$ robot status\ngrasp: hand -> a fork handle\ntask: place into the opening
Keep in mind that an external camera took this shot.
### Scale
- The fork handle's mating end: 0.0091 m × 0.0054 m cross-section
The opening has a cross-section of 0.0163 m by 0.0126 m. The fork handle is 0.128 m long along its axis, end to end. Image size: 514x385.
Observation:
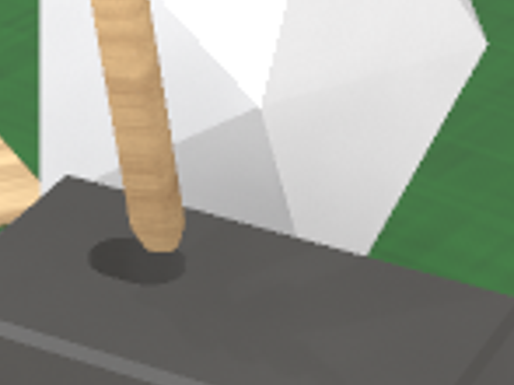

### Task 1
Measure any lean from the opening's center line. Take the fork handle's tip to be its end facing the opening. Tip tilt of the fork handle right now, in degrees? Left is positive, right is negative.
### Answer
-10°

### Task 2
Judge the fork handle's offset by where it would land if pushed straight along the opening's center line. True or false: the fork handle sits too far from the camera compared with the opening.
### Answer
True

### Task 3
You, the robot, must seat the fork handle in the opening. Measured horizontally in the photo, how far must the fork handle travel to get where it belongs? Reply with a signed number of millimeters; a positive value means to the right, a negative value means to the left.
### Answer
-3.7 mm

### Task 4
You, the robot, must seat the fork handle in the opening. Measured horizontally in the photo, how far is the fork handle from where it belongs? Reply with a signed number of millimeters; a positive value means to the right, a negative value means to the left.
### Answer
+3.7 mm

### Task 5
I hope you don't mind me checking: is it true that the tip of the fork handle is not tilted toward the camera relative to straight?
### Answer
No

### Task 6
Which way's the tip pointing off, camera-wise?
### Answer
Toward the camera.
